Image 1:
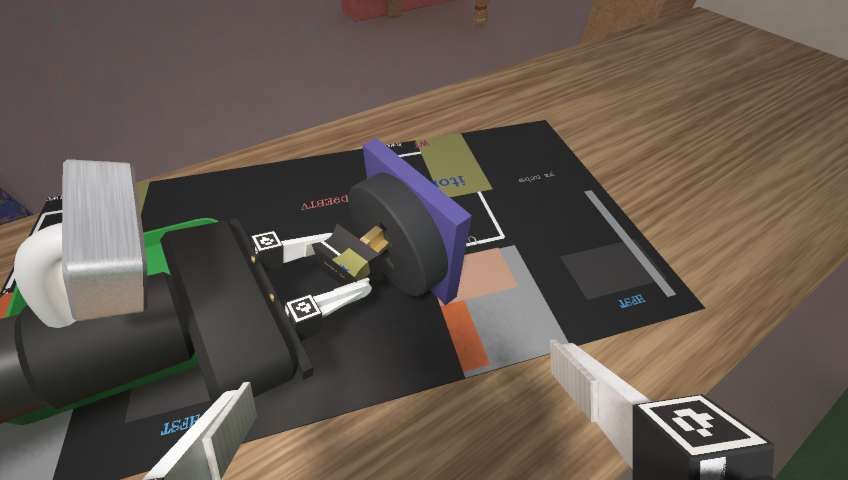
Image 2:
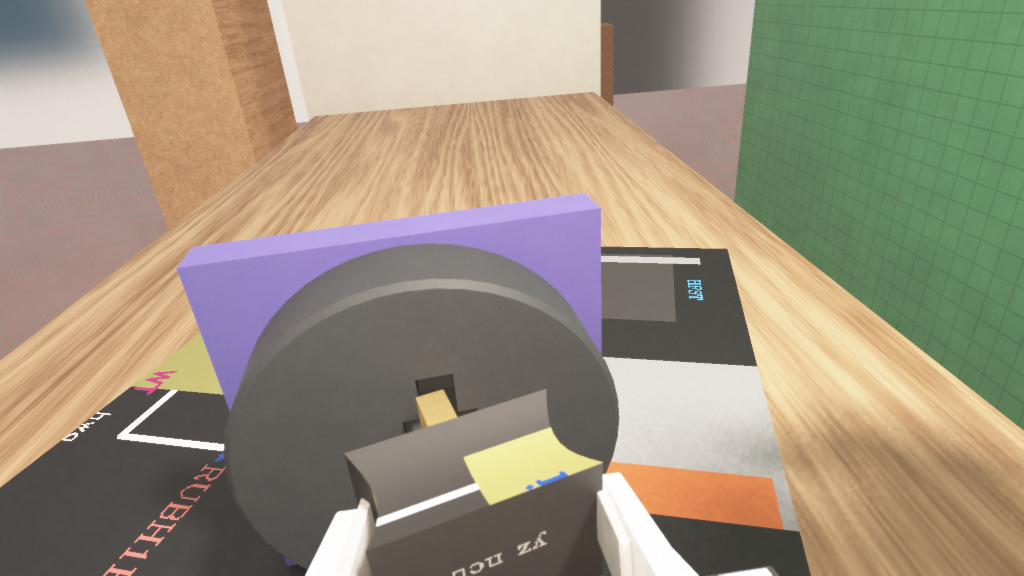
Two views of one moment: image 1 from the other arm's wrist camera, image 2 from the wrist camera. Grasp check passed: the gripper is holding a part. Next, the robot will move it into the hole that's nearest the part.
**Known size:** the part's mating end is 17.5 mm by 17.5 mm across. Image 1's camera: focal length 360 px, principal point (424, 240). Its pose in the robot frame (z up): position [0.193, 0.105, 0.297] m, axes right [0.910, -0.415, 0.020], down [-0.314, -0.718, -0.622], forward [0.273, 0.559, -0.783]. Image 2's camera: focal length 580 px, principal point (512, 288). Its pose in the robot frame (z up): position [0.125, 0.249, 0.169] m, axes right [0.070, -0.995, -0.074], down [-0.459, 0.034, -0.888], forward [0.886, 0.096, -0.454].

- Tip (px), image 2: (433, 418)
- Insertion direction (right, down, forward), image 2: [-0.20, -0.43, 0.88]
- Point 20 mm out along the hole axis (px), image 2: (446, 460)
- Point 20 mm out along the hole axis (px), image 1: (363, 245)
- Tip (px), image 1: (380, 234)
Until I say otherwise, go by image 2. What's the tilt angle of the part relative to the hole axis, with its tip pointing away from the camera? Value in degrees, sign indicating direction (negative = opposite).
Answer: -1
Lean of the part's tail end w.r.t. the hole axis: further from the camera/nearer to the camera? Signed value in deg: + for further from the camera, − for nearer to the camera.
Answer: 1
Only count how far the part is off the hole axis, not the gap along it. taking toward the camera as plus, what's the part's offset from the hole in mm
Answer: -1.3 mm
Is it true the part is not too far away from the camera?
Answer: No
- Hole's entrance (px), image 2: (438, 407)
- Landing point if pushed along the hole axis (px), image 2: (432, 413)
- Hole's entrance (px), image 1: (384, 233)
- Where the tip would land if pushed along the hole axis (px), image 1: (382, 233)
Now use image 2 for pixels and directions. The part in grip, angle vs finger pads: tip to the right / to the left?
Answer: Left
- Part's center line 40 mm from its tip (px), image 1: (343, 266)
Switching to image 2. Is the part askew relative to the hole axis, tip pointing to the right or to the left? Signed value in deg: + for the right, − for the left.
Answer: -11
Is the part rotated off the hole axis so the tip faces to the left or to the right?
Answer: Left
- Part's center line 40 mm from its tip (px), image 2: (486, 537)
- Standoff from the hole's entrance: 2.4 mm
